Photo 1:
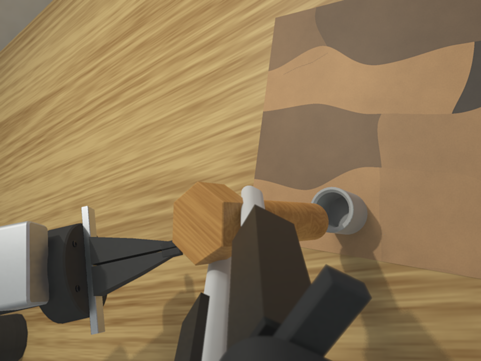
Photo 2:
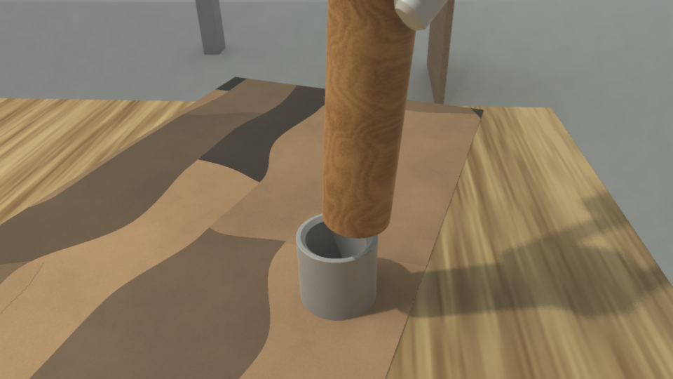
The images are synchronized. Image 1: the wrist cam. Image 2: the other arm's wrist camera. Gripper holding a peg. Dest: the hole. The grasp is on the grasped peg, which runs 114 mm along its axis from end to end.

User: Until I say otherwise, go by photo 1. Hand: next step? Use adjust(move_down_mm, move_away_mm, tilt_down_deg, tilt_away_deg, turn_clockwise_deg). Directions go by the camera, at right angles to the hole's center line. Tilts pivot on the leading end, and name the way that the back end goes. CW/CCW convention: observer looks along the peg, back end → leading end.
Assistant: adjust(-11.3, -5.3, -5, -3, 0)
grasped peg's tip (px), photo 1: (311, 221)
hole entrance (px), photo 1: (330, 209)
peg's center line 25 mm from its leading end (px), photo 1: (293, 221)
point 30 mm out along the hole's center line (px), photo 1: (313, 205)
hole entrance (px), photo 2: (336, 234)
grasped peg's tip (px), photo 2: (356, 215)
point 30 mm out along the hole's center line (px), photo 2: (335, 173)
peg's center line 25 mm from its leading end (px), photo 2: (360, 160)
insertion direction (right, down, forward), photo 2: [0.02, 0.84, 0.54]
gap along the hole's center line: 17.0 mm
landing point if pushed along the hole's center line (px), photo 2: (356, 249)
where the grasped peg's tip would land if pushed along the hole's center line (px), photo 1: (321, 223)
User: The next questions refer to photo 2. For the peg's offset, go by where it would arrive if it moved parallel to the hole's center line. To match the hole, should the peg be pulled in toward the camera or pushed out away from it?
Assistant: Pushed out
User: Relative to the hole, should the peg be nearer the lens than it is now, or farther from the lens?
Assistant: Farther
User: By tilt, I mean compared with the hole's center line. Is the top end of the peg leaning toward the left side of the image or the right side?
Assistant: Right side
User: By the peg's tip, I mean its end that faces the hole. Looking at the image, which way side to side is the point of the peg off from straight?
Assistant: Left
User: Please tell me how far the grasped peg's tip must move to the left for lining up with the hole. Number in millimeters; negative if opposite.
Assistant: 7.8
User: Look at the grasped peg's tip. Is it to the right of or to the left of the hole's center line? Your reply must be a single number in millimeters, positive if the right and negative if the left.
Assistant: 7.8
